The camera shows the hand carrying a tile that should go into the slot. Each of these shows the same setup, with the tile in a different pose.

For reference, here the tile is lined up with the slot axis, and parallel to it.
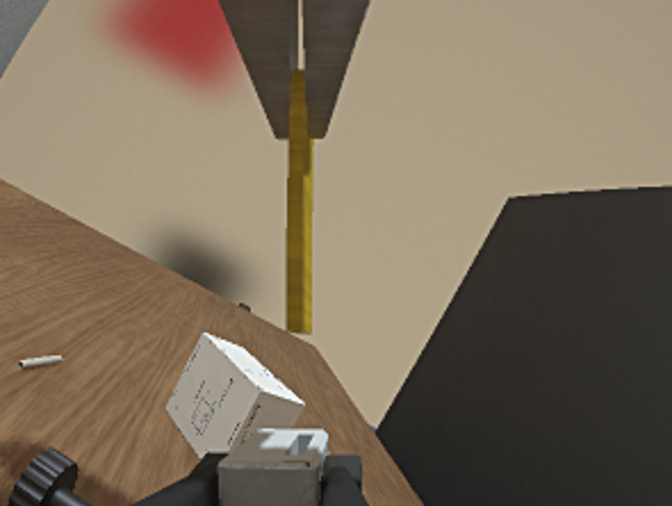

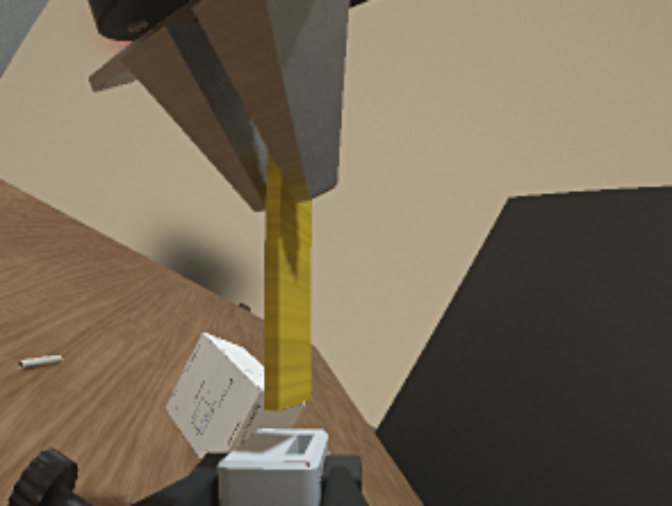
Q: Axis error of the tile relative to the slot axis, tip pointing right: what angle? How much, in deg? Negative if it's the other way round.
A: 0
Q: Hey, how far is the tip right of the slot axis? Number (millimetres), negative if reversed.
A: -2.7
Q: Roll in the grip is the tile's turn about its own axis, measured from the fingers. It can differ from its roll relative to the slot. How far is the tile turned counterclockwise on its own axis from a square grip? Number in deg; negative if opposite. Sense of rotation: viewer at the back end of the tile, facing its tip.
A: +27
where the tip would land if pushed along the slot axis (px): (290, 443)

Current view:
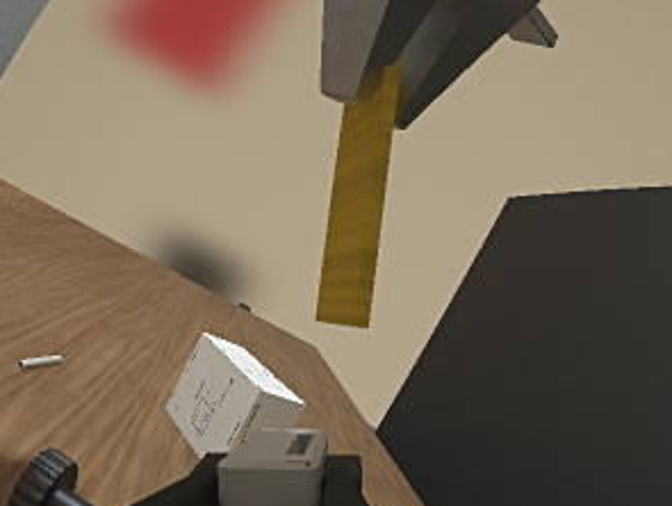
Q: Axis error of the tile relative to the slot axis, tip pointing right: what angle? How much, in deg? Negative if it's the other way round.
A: -7
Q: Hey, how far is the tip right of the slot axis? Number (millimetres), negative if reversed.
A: +9.8
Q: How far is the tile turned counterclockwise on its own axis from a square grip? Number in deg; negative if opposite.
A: -30
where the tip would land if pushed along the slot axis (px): (339, 450)

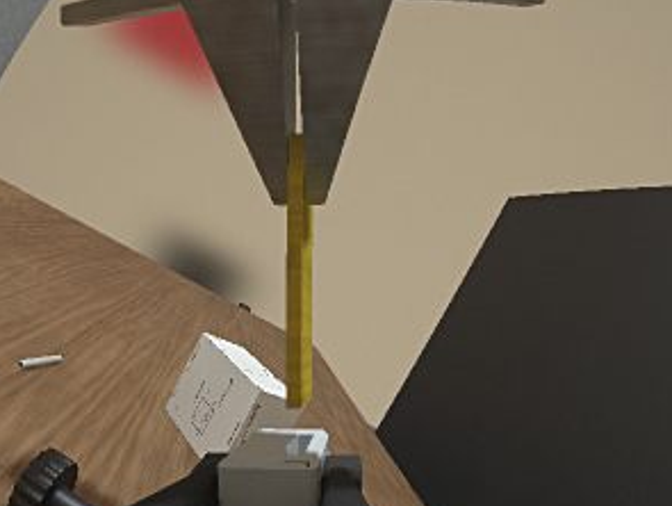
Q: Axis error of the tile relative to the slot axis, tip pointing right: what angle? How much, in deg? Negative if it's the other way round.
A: 0
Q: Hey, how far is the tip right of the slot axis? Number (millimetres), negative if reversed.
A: 0.0
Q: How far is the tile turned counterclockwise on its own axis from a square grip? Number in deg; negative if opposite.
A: +1
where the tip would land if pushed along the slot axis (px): (300, 443)
